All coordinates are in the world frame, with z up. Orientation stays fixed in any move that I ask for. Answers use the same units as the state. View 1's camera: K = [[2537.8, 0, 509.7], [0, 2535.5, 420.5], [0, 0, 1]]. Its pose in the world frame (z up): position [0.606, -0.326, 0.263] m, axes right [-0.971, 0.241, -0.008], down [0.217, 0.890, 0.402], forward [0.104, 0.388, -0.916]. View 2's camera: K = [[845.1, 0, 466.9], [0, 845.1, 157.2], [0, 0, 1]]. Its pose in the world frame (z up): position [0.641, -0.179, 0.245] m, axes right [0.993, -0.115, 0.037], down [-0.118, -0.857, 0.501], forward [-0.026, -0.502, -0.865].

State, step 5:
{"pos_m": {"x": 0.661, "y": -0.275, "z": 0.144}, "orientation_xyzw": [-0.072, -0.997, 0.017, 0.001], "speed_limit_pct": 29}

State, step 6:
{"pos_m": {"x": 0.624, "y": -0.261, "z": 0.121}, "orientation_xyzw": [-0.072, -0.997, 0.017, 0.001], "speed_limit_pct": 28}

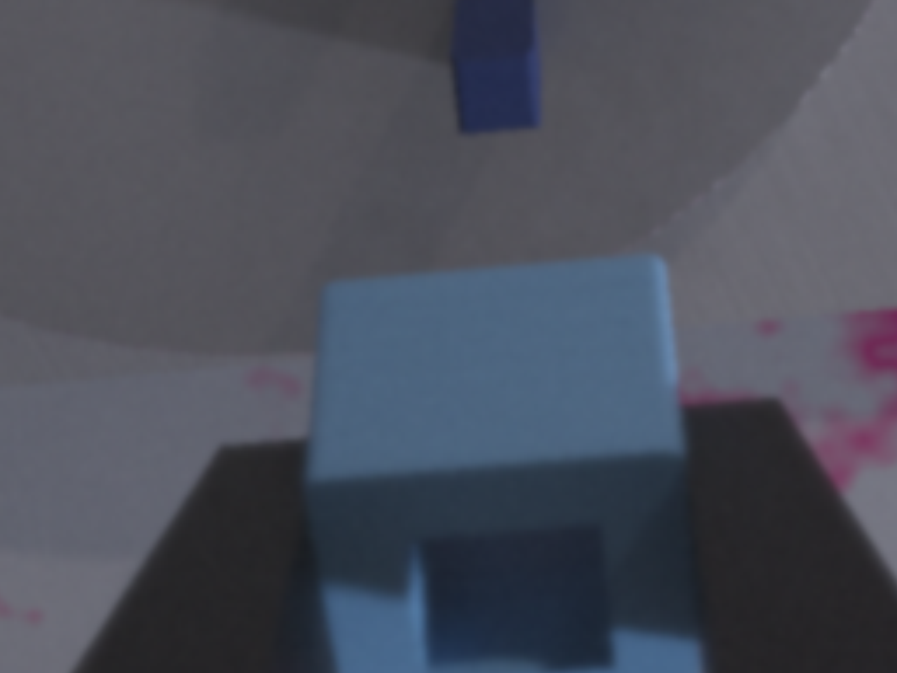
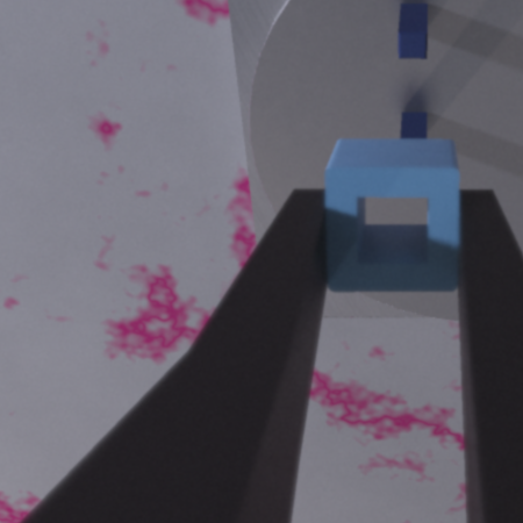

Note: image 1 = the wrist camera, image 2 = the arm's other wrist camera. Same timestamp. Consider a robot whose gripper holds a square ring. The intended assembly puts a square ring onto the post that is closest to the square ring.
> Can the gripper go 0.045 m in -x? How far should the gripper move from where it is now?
{"x": -0.045, "y": 0.000, "z": 0.000}

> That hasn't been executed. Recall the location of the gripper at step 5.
{"x": 0.661, "y": -0.275, "z": 0.144}

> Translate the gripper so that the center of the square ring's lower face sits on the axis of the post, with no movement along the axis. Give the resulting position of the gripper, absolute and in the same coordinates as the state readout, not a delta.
{"x": 0.626, "y": -0.261, "z": 0.121}
